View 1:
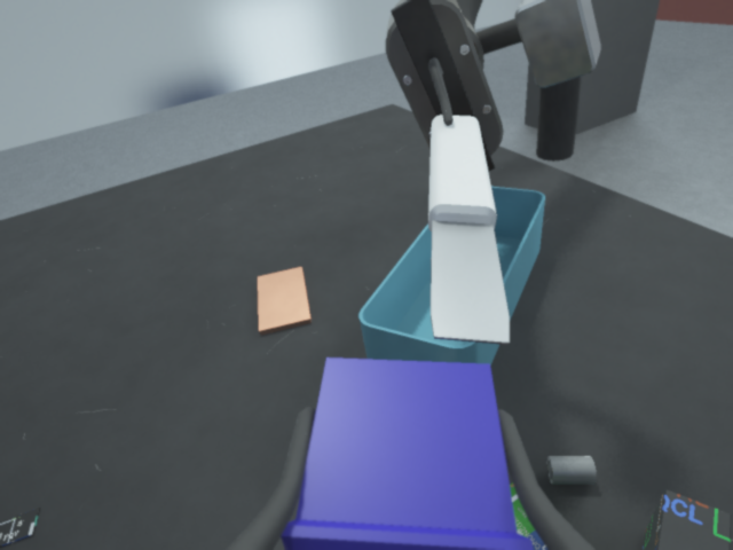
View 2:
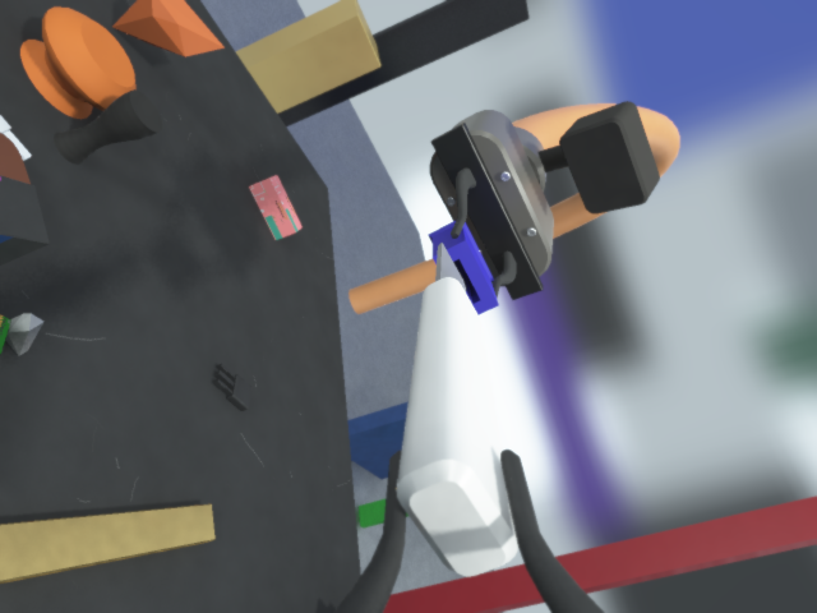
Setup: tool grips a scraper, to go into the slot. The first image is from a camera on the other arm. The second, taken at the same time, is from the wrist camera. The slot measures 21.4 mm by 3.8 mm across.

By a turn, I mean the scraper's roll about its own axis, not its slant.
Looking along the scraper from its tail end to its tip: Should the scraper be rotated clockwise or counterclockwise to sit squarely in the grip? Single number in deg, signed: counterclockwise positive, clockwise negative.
-29
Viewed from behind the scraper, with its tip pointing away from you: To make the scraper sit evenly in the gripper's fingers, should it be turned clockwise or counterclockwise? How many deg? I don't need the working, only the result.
29° clockwise
